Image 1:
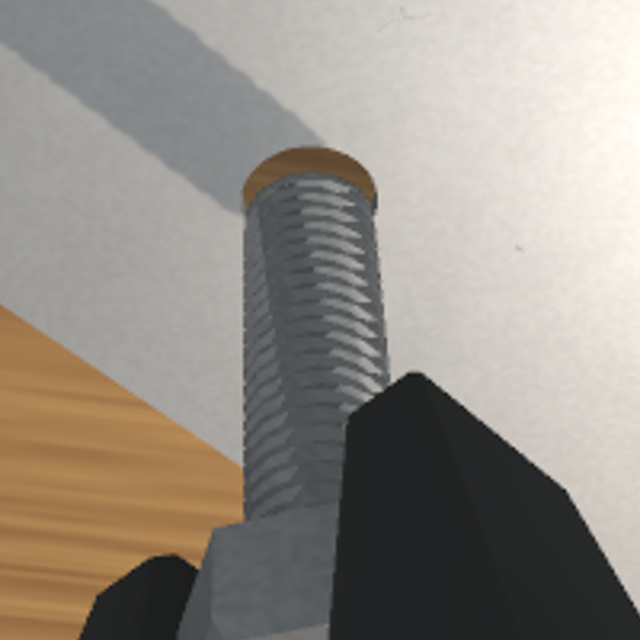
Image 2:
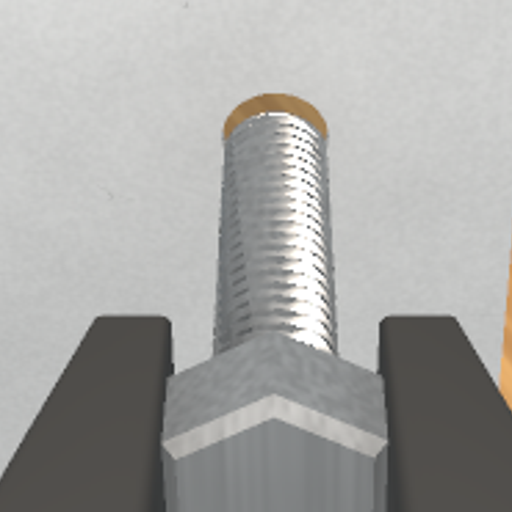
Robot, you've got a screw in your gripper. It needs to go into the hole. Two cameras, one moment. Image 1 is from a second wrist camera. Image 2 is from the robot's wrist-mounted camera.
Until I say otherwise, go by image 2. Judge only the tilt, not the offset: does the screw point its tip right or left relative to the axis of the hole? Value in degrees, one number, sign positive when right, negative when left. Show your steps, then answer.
Tip at (275, 151)
30 mm back along its center line: (275, 375)
If it were straight, that would be at (275, 376)
The difference has a component of 0.1 px right
At about 13.0 px/mm, that's 0.1 / 13.0 = 0.0 mm
Its rear end leans asin(0.0 / 30) = 0° that way
Final answer: 0
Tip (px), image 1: (310, 221)
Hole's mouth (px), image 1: (309, 201)
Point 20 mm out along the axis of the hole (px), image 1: (316, 390)
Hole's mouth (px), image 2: (275, 137)
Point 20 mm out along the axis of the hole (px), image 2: (275, 272)
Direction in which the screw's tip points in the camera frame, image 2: [0.00, -0.50, 0.86]
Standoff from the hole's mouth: 2.4 mm
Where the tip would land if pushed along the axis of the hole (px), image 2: (275, 137)
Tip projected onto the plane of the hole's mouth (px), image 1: (309, 201)

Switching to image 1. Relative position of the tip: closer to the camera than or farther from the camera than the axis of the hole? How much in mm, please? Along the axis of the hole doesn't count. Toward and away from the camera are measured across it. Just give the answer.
0.0 mm

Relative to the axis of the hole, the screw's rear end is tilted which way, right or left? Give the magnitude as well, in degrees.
0 degrees

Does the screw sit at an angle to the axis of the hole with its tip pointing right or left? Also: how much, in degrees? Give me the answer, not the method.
0 degrees
